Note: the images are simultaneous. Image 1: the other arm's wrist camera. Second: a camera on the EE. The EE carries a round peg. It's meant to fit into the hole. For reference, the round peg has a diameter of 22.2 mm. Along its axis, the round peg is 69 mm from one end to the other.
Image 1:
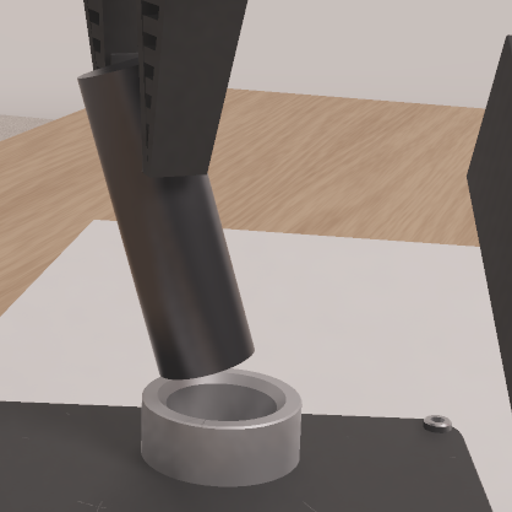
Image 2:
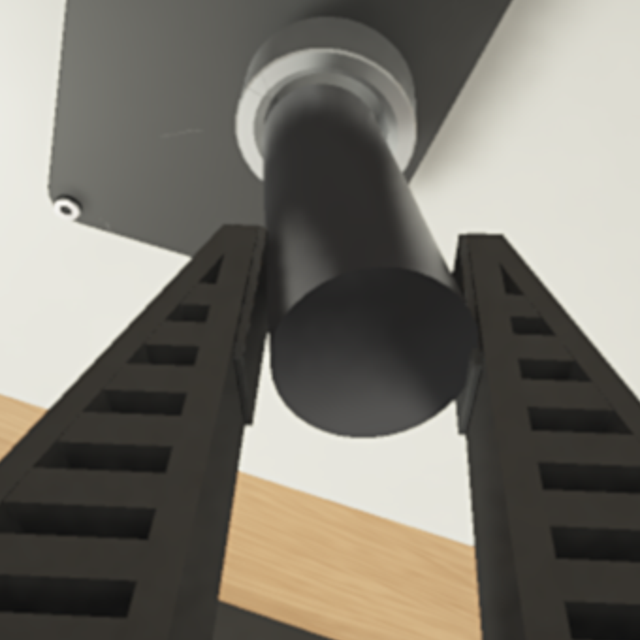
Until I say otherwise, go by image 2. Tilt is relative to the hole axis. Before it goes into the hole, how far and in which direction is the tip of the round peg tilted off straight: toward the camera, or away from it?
15° away from the camera

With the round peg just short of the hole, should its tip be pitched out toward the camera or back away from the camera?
Out toward the camera

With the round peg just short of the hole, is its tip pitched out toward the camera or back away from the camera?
Back away from the camera

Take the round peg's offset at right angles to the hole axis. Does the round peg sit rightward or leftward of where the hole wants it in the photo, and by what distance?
Leftward, 1 mm

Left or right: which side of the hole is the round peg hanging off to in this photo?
left

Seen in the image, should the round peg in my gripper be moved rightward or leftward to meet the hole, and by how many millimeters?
Rightward, 1 mm

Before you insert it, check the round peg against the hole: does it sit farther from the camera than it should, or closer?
Closer

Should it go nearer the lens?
No

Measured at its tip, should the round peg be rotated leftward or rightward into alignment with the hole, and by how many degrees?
Rightward, 7°

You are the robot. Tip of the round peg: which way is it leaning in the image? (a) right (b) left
b
